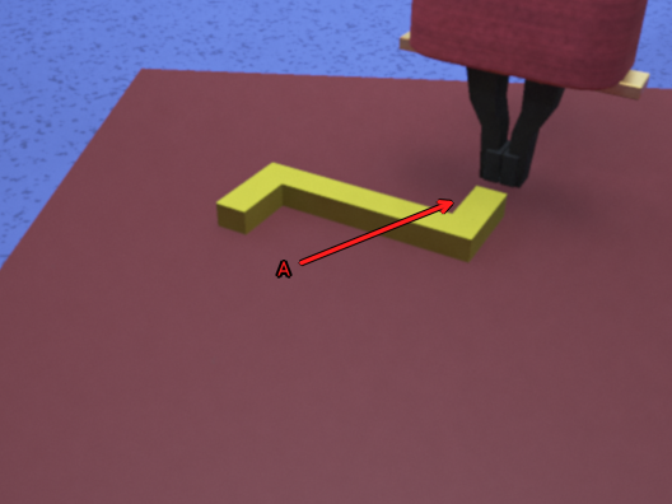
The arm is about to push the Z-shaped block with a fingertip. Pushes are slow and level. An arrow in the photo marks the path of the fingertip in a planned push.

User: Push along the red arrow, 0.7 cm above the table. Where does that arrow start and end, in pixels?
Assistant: From (301, 262) to (450, 203)

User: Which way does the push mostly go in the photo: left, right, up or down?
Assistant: right

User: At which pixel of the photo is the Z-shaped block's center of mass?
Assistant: (364, 209)

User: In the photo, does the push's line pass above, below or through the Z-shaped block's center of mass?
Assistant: Below it

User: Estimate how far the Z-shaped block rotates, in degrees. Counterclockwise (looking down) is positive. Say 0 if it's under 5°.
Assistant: 27
